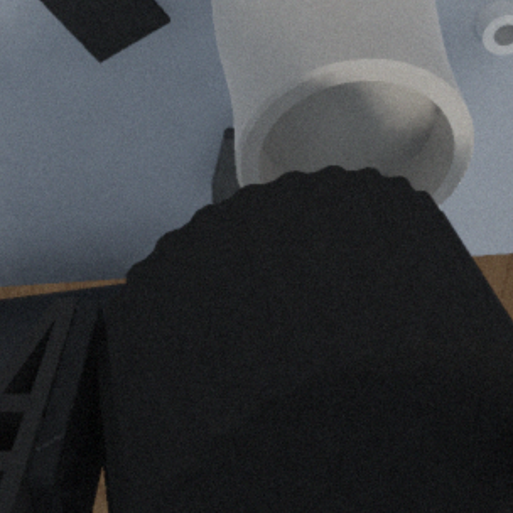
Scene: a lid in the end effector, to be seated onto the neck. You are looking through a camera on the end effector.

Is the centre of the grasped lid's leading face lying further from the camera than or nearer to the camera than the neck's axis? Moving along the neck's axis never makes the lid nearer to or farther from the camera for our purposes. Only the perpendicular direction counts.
nearer

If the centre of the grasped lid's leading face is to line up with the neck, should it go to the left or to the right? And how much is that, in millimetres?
right, 12.0 mm

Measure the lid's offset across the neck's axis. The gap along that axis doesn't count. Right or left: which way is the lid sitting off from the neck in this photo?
left

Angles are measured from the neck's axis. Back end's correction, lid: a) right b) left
b

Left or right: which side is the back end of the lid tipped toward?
Right
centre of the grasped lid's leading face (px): x=285, y=314
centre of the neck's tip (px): x=357, y=160
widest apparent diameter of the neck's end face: 232 px
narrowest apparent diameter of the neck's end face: 172 px
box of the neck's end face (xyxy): [241, 66, 470, 242]
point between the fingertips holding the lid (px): x=315, y=347
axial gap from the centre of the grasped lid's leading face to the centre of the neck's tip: 25.3 mm
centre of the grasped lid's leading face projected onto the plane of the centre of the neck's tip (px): x=270, y=151
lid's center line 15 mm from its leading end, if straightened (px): x=298, y=455
